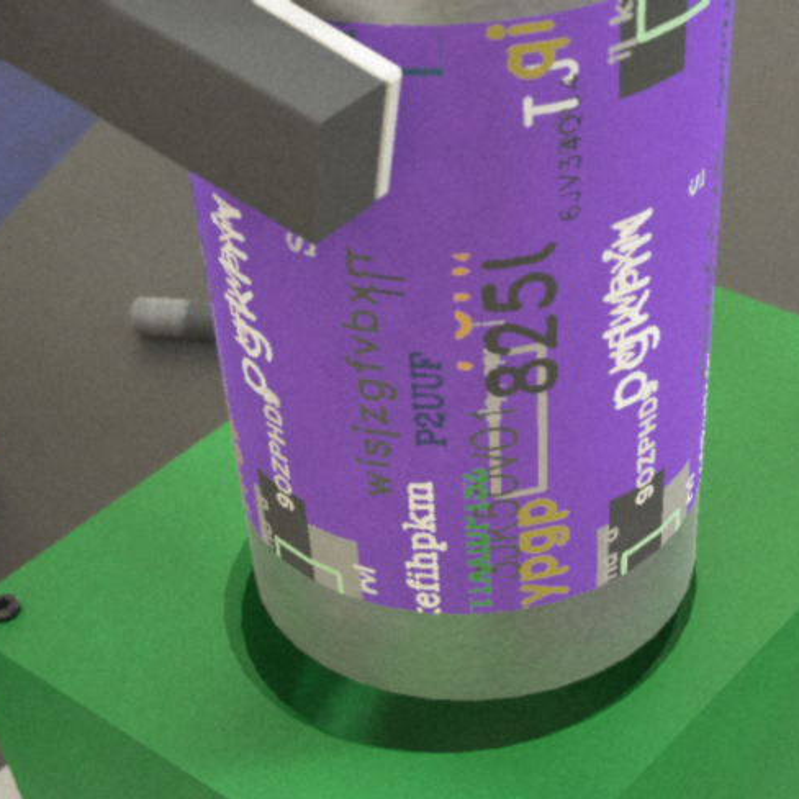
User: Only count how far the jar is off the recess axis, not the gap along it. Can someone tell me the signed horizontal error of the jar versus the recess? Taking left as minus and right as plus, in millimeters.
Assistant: +2.6 mm

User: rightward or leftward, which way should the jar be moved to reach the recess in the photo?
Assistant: leftward

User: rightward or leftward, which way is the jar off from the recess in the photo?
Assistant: rightward

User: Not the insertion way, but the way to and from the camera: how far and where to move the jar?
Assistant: 1.4 mm closer to the camera

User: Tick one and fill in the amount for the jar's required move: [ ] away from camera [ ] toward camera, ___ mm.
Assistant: Toward camera, 1.4 mm

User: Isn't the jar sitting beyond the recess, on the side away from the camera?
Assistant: Yes

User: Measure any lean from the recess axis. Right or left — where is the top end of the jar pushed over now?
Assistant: It is pushed over to the right.
